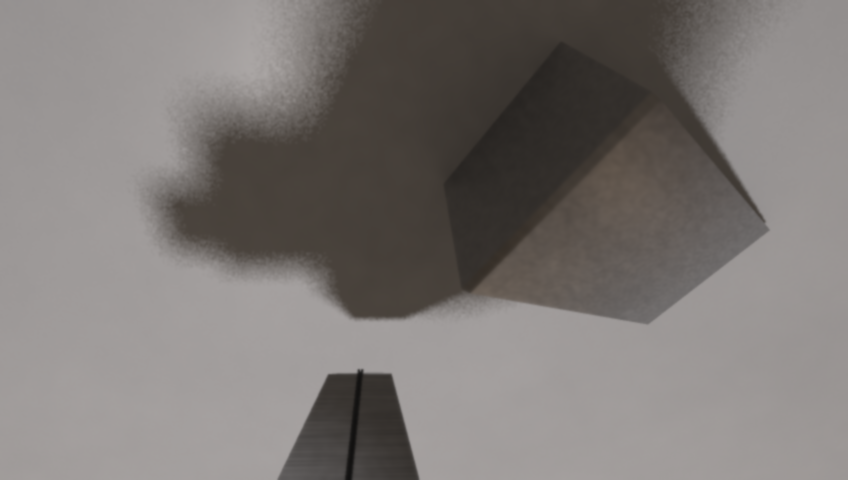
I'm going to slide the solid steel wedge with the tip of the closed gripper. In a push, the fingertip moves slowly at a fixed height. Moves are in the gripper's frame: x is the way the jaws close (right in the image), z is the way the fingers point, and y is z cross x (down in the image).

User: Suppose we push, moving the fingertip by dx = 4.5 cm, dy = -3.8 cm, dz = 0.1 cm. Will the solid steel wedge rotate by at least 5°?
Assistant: No.

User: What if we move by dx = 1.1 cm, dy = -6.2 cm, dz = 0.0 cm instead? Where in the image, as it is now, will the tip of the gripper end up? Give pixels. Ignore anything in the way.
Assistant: [409, 166]

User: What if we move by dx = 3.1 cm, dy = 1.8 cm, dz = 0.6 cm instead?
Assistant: [473, 412]
